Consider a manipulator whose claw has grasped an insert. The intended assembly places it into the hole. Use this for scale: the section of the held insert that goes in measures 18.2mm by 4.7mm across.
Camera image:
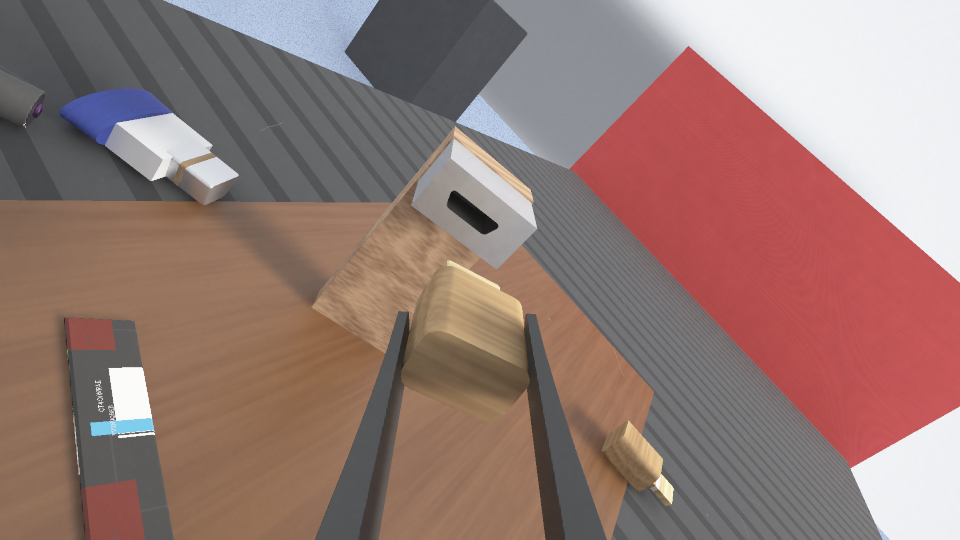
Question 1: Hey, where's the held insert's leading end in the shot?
[470, 278]
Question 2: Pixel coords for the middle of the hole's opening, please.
[471, 214]
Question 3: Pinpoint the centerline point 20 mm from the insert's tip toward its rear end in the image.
[468, 315]
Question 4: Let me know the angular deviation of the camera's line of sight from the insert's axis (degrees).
30
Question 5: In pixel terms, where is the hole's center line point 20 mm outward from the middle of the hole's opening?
[470, 241]
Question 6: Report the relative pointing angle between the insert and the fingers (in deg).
1
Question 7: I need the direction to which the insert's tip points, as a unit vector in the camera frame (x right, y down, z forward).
[0.01, -0.48, 0.88]
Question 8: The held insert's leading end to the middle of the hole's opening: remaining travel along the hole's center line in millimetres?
23.2 mm
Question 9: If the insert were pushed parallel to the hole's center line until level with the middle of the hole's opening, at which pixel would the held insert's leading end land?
[471, 243]
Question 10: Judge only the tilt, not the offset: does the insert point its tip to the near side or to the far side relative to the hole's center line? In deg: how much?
1° to the far side
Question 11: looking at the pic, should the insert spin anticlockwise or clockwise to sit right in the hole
clockwise
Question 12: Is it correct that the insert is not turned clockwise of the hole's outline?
Yes
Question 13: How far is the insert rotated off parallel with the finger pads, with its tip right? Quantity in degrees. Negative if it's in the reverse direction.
1
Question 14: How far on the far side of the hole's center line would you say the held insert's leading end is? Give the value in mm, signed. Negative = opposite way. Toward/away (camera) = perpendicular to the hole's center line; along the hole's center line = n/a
10.8
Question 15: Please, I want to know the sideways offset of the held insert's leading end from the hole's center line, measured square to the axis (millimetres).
10.9
